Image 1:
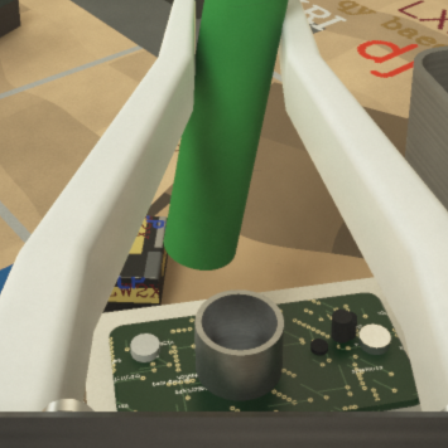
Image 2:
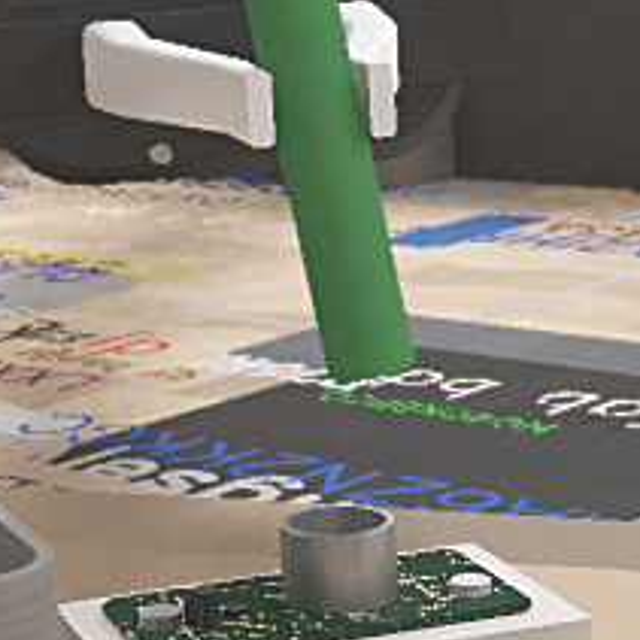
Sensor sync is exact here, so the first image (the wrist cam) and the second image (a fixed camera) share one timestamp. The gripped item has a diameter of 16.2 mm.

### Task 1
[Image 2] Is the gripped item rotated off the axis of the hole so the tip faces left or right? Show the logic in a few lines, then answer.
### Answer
Tip at [372, 367]
50 mm back along its center line: [313, 103]
If it were straight, that would be at [356, 96]
The difference has a component of 43.0 px left
At about 5.61 px/mm, that's 43.0 / 5.61 = 7.7 mm
Its top leans asin(7.7 / 50) = 9° that way, so its tip points right
=> Right
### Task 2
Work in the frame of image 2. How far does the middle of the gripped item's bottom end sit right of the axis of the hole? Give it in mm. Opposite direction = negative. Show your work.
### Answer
Tip at [372, 367], hole at [336, 520]
Gap along the axis ≈ 26.6 mm
Pushed straight in, it lands at [380, 508]
Its miss has a component of 44.6 px right
Scale that way ≈ 5.51 px/mm
Offset = 44.6 / 5.51 = 8.1 mm
=> 8.1
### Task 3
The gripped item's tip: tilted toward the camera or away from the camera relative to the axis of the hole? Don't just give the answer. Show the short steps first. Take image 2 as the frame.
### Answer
If it were straight, the gripped item would be seen about 77° from end-on
It's seen about 75° from end-on
Its top leans 77 - 75 = 2° toward the camera, so its tip points away from the camera
=> Away
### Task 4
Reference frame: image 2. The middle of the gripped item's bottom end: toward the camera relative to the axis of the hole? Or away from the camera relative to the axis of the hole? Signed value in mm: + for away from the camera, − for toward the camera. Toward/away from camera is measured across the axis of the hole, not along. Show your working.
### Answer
Image 2: tip at [372, 367], hole at [336, 520]
Image 1: tip at [199, 245], hole at [239, 321]
Let g be the gap along the axis, d the offset away from image 2's camera, and s the offset to the right in image 2
s ≈ 8.1 mm
In image 2 it looks 27.3 mm out along the axis: 0.96 g + 0.28 d = 27.3
In image 1 it looks 15.6 mm out along the axis: 0.72 g - 0.68 d + 0.1 s = 15.6
Solving: g = 26.6 mm, d = 6.4 mm
=> 6.4
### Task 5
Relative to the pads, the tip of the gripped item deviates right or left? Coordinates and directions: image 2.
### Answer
Right
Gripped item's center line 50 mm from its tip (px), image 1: [237, 47]
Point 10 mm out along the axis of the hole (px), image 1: [239, 288]
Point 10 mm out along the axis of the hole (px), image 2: [333, 467]
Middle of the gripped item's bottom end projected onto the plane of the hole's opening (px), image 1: [200, 336]
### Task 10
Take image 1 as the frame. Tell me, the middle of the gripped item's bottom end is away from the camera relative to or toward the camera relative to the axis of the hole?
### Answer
Toward
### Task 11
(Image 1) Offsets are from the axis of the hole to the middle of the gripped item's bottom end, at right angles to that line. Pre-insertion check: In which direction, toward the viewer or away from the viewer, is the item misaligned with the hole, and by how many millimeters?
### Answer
Toward the viewer, 5.0 mm
